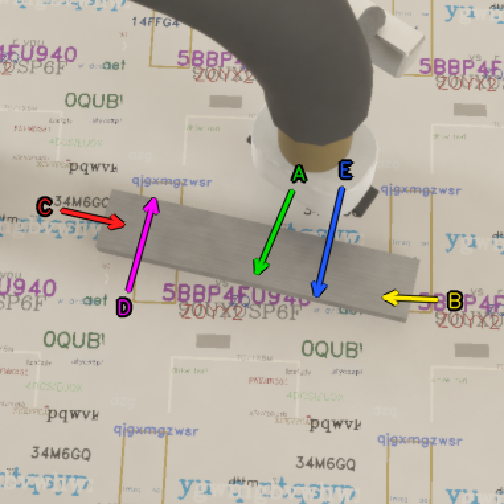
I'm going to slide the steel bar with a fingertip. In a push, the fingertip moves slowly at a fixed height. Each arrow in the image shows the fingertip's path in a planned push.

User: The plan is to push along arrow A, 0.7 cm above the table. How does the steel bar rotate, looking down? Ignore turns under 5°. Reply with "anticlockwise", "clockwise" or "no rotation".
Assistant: clockwise
